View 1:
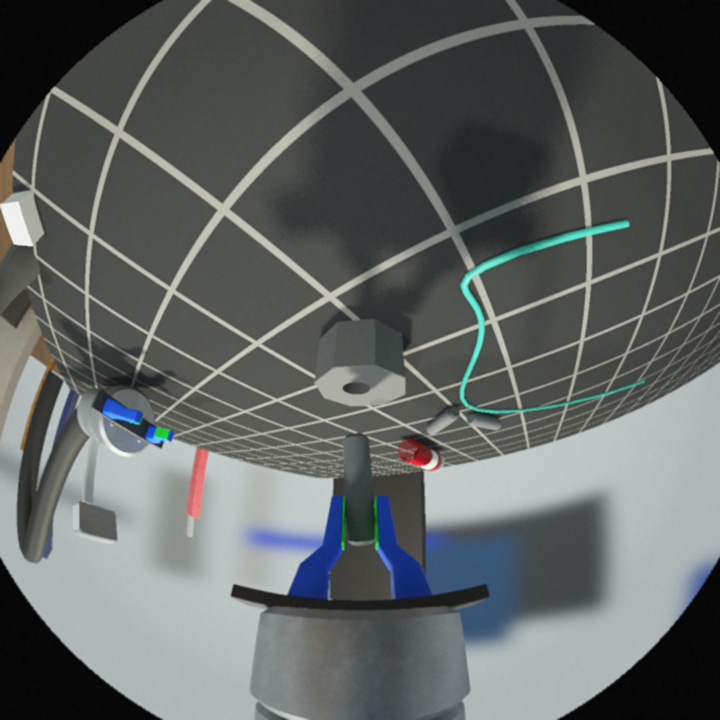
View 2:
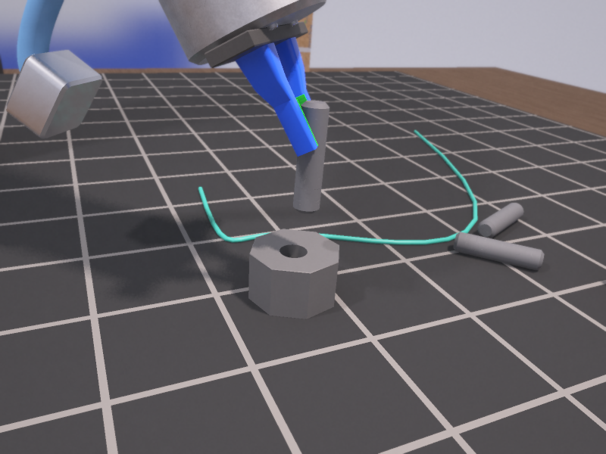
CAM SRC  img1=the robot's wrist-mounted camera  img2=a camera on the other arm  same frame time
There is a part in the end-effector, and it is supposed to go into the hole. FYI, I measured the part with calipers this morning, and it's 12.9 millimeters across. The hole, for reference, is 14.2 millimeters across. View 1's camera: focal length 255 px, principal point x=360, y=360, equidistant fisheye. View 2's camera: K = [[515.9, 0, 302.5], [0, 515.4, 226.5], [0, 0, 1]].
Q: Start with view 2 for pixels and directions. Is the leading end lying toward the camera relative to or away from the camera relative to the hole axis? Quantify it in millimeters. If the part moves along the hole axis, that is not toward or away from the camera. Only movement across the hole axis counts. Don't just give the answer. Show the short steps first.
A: View 2: leading end at x=305, y=210, hole at x=293, y=251
View 1: leading end at x=355, y=435, hole at x=356, y=388
Let g be the gap along the axis, d the offset away from view 2's camera, and s the offset to the right in view 2
s ≈ 4.8 mm
In view 2 it looks 20.0 mm out along the axis: 0.88 g + 0.48 d = 20.0
In view 1 it looks 0.5 mm across the axis (right is positive): 0.97 d + 0.23 s = 0.5
Solving: g = 23.1 mm, d = -0.6 mm
Answer: toward, 0.6 mm

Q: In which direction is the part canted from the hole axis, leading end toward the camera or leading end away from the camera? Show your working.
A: If it were straight, the part would be seen about 66° from end-on
It's seen about 70° from end-on
Its tail end leans 70 - 66 = 4° away from the camera, so its leading end points toward the camera
Answer: toward

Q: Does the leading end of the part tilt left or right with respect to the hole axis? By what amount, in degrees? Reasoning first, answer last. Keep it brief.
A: Leading end at x=305, y=210
50 mm back along its center line: x=315, y=106
If it were straight, that would be at x=313, y=107
The difference has a component of 2.0 px right
At about 2.24 px/mm, that's 2.0 / 2.24 = 0.9 mm
Its tail end leans asin(0.9 / 50) = 1° that way, so its leading end points left
Answer: left, 1 deg

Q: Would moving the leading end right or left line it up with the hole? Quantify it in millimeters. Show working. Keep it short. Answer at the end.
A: Leading end at x=305, y=210, hole at x=293, y=251
Gap along the axis ≈ 23.1 mm
Pushed straight in, it lands at x=302, y=252
Its miss has a component of 9.4 px right
Scale that way ≈ 1.98 px/mm
Offset = 9.4 / 1.98 = 4.7 mm
Answer: left, 4.7 mm

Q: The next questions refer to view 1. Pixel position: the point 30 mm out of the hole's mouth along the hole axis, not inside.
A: x=354, y=447

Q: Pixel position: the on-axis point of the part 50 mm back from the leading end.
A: x=361, y=539

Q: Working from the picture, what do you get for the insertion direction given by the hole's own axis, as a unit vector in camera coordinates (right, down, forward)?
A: [0.02, -0.84, 0.54]

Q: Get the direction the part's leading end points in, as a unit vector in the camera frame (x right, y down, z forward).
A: [-0.05, -0.84, 0.54]

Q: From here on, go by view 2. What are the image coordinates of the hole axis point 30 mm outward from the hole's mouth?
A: x=297, y=196

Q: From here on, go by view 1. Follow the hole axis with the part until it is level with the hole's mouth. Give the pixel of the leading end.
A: x=357, y=392

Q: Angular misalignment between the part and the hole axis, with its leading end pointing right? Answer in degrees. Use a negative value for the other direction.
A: -4

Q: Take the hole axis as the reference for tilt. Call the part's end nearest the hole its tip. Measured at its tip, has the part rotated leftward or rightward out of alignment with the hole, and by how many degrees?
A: Leftward, 4°
